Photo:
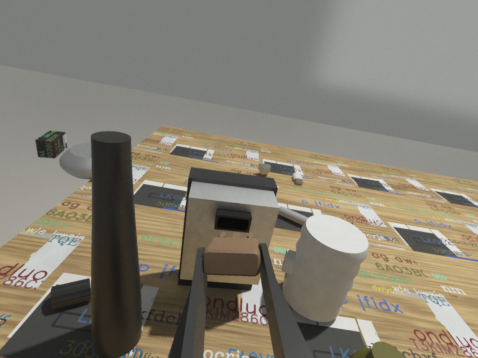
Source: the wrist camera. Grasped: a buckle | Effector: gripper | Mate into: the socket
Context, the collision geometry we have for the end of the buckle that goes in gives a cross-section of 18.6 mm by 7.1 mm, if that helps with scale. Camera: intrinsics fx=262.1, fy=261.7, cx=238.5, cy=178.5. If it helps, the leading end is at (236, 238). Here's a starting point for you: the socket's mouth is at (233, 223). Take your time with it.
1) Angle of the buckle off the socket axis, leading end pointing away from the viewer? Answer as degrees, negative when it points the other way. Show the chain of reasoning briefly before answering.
Leading end at (236, 238)
30 mm back along its center line: (233, 254)
If it were straight, that would be at (240, 281)
The difference has a component of 22.9 px toward the viewer
At about 1.73 px/mm, that's 22.9 / 1.73 = 13.2 mm
Its tail end leans asin(13.2 / 30) = 26° that way, so its leading end points away from the viewer
Answer: 26

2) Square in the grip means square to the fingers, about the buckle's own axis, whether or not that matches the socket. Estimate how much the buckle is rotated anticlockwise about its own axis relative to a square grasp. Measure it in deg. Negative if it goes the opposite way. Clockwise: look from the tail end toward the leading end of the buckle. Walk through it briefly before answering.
Across its leading end, its midline runs from (221, 238) to (252, 239)
Square in the fingers, that would run from (221, 239) to (252, 237)
So it's rolled about 5° clockwise
Answer: -5

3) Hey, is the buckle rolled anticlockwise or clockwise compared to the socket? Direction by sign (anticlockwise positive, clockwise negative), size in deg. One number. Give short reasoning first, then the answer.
Across its leading end, its midline runs from (221, 238) to (252, 239)
Matched to the socket, that would run from (221, 235) to (252, 241)
So it's rolled about 8° anticlockwise
Answer: 8

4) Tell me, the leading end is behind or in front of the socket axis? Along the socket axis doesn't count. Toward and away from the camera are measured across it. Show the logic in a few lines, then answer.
Leading end at (236, 238), socket at (233, 223)
Gap along the axis ≈ 21.6 mm
Pushed straight in, it lands at (234, 216)
Its miss has a component of 7.3 px toward the viewer
Scale that way ≈ 1.34 px/mm
Offset = 7.3 / 1.34 = 5.4 mm
Answer: in front

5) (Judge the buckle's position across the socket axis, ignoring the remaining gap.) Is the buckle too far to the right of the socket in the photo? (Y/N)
Y

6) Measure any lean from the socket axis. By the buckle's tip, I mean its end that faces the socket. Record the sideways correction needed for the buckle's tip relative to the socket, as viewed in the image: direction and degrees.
Left, 4°

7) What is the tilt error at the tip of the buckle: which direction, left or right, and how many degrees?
Right, 4°
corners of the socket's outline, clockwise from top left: (218, 216), (249, 219), (247, 230), (216, 227)
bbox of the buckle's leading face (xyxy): [221, 231, 252, 245]
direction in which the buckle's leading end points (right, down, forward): [0.04, 0.01, 1.00]
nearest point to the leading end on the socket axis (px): (234, 246)
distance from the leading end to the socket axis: 5.6 mm
